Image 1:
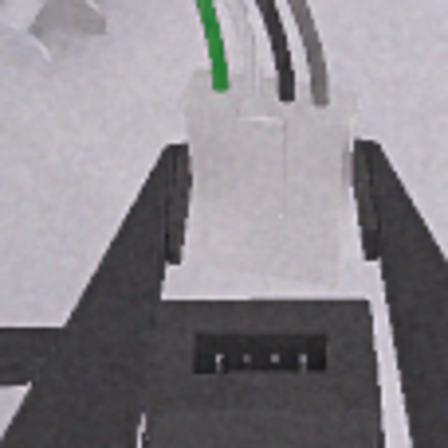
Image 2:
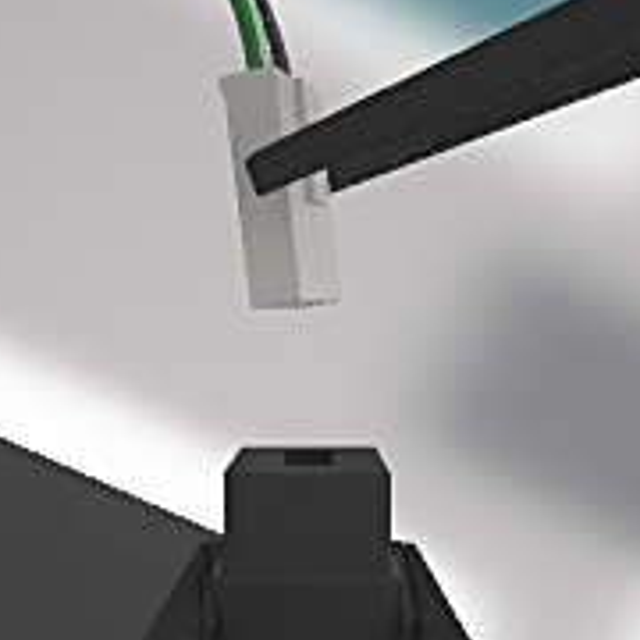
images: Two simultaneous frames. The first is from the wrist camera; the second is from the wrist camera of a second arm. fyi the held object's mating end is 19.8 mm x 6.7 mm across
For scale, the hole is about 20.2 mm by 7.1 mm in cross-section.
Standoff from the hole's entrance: 20.2 mm
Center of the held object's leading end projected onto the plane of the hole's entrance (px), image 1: (274, 346)
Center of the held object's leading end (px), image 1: (272, 259)
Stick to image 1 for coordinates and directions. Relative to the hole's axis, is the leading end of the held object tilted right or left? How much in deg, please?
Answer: 0.4° left
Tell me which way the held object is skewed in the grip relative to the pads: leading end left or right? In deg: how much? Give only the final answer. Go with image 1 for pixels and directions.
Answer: 0.5° left
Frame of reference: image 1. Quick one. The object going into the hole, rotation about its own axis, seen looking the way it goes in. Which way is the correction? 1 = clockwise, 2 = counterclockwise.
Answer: 2
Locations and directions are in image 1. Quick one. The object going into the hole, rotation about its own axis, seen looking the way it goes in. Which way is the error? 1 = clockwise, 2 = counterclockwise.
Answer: 1
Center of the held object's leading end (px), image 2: (298, 305)
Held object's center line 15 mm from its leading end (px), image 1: (271, 175)
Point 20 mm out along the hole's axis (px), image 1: (257, 267)
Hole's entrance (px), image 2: (307, 458)
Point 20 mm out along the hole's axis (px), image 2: (306, 307)
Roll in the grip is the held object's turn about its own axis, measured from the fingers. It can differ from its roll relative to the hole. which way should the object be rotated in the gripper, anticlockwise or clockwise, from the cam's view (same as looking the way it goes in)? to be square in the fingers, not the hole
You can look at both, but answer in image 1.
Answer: anticlockwise
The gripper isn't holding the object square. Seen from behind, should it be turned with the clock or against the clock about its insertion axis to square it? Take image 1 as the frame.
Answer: It should be turned against the clock.
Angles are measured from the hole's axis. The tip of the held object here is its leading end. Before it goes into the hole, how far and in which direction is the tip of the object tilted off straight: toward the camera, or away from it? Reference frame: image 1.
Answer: 6.7° toward the camera
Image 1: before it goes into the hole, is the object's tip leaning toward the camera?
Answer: yes
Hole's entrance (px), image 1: (260, 352)
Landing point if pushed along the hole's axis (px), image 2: (299, 456)
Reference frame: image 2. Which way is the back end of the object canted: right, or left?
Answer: It's canted left.
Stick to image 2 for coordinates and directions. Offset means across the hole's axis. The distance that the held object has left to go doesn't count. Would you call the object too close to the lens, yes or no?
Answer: No
